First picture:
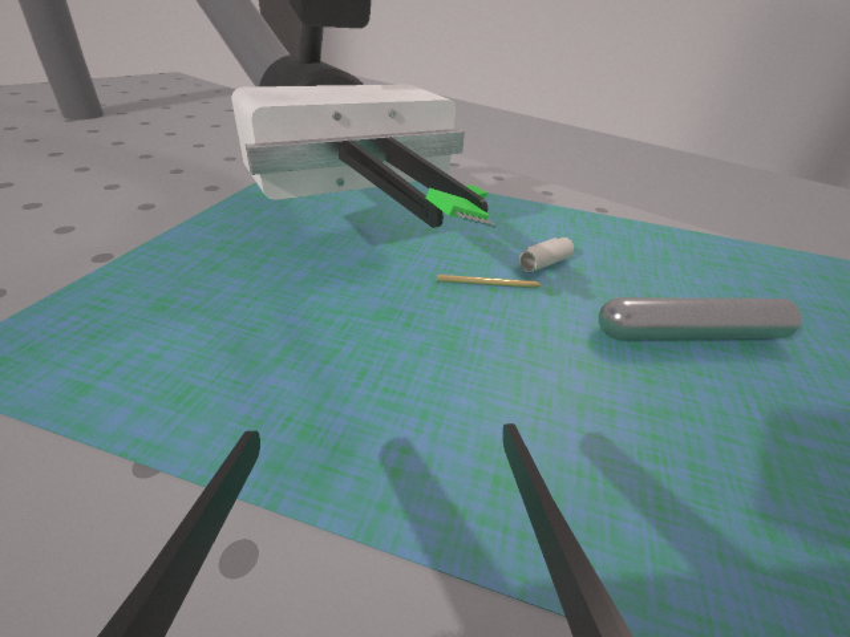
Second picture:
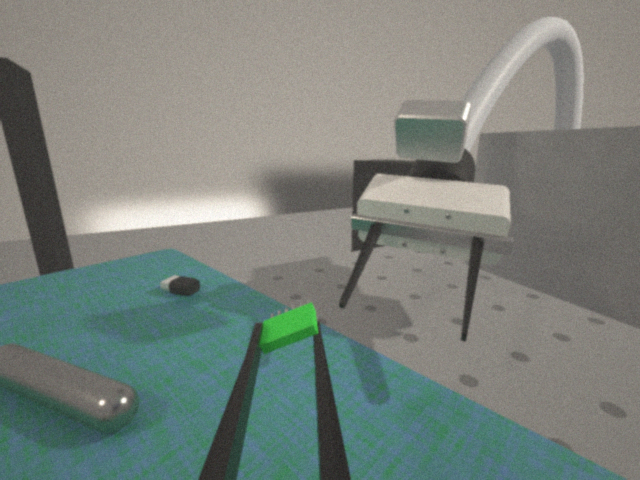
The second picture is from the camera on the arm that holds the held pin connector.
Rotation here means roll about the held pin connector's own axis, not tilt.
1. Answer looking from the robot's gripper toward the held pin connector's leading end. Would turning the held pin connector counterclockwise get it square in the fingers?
no
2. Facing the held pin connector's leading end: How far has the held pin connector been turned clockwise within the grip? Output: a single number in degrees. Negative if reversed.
+21
